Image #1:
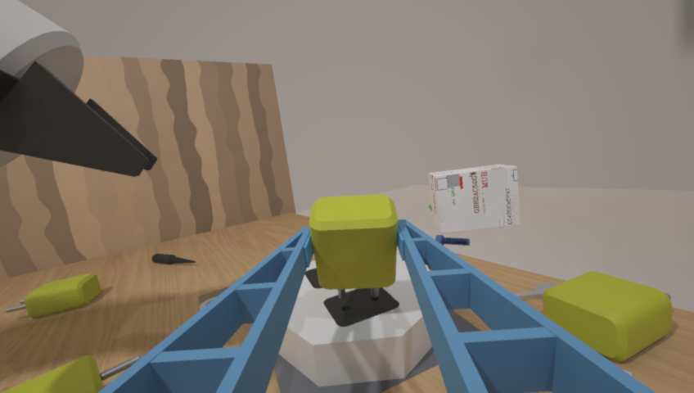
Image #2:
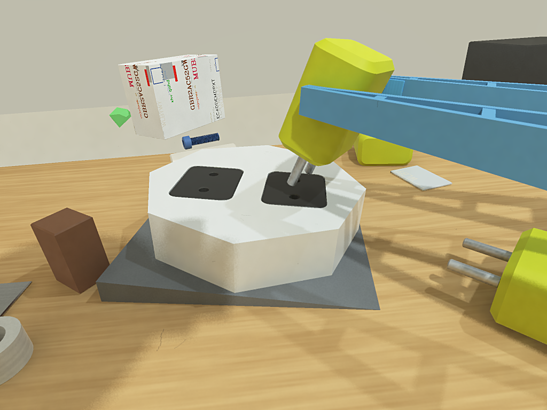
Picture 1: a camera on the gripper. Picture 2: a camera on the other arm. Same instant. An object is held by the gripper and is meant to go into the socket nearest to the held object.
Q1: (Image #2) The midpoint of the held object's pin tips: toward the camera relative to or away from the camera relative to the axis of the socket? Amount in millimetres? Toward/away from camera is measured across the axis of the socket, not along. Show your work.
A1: Image #2: tip at (299, 177), socket at (295, 187)
Image #1: tip at (358, 295), socket at (360, 302)
Let g be the gap along the axis, d the offset away from image #2's camera, and s the offset to the right in image #2
s ≈ 2.0 mm
In image #2 it looks 5.1 mm out along the axis: 0.9 g + 0.44 d = 5.1
In image #1 it looks -0.7 mm across the axis (right is positive): 0.92 d + 0.38 s = -0.7
Solving: g = 6.4 mm, d = -1.6 mm
=> Toward, 1.6 mm
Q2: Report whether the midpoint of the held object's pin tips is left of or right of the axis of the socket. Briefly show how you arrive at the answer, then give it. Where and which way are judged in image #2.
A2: Tip at (299, 177), socket at (295, 187)
Gap along the axis ≈ 6.4 mm
Pushed straight in, it lands at (298, 189)
Its miss has a component of 4.0 px right
Scale that way ≈ 1.99 px/mm
Offset = 4.0 / 1.99 = 2.0 mm
=> Right
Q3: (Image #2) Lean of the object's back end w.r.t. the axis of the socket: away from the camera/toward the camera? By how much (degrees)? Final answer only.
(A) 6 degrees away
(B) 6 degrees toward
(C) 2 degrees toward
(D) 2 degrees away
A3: B
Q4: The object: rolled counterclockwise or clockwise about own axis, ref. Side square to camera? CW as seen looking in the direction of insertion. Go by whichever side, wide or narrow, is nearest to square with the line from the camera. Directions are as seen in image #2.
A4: Clockwise
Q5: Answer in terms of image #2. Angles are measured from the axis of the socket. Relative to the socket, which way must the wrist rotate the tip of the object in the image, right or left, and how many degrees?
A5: Right, 18 degrees
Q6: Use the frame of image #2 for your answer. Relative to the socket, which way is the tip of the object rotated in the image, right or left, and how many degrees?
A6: Left, 18 degrees
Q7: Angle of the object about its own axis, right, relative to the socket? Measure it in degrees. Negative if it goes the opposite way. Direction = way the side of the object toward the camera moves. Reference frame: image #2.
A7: -25
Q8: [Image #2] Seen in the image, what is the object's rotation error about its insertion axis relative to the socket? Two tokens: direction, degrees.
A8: clockwise 25
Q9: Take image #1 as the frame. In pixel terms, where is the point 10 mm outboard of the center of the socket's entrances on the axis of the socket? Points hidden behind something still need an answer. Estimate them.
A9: (359, 287)
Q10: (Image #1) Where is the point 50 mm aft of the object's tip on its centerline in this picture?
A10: (354, 227)
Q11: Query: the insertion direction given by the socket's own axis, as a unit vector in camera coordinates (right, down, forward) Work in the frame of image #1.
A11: [0.09, 0.97, 0.23]
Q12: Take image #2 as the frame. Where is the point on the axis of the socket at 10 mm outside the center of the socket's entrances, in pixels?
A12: (296, 169)
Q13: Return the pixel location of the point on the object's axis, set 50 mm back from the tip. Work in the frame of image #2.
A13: (346, 79)
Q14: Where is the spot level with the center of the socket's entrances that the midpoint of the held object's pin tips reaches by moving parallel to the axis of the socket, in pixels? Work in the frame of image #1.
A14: (359, 305)
